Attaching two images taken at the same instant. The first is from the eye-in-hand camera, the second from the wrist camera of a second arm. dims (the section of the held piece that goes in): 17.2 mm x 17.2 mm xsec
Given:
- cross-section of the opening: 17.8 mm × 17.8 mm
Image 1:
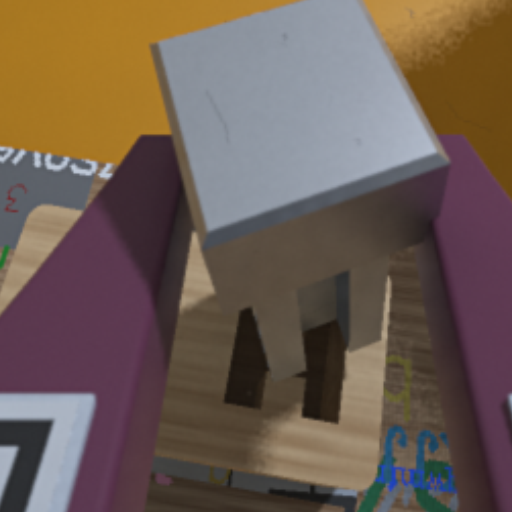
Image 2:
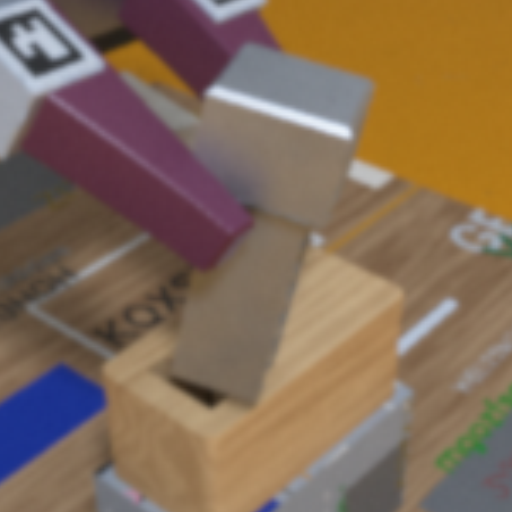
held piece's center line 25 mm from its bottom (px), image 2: (252, 255)
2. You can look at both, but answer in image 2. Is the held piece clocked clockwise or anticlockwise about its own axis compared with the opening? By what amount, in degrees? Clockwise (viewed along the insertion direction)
27° anticlockwise
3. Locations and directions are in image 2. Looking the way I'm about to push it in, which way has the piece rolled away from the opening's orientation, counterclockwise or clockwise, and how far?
Counterclockwise, 27°.
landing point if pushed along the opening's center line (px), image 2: (225, 383)
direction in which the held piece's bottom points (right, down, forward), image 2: [-0.21, 0.81, 0.55]
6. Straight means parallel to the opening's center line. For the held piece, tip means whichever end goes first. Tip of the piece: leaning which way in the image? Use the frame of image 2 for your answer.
Left
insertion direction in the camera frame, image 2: [0.01, 0.80, 0.60]
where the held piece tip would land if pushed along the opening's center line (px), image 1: (305, 310)
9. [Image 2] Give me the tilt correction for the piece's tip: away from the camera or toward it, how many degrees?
Away from the camera, 2°
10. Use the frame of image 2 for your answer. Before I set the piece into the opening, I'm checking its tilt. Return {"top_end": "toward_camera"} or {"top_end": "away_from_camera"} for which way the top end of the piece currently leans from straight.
{"top_end": "away_from_camera"}
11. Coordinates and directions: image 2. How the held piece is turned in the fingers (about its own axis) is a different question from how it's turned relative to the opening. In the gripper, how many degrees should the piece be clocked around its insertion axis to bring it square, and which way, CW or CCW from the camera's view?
19° CW
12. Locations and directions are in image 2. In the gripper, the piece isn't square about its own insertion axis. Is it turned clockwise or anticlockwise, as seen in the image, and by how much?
anticlockwise, 19°
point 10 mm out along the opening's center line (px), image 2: (208, 327)
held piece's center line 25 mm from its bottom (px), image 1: (302, 237)
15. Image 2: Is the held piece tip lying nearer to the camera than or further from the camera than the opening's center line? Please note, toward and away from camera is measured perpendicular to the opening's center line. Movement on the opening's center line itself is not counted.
nearer
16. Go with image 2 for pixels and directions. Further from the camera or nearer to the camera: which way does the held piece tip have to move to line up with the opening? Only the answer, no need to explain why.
further
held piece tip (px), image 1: (308, 304)
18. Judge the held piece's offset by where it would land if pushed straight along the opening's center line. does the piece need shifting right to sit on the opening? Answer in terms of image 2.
no
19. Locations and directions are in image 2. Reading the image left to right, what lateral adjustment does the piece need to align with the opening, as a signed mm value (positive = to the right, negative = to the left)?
-3.0 mm
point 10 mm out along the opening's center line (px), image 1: (297, 339)
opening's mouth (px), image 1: (290, 348)
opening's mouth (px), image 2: (209, 367)
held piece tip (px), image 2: (225, 363)
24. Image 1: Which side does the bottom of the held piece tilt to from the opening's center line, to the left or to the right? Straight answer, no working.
right
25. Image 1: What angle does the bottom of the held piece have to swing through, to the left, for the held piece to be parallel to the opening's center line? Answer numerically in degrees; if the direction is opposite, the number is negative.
9
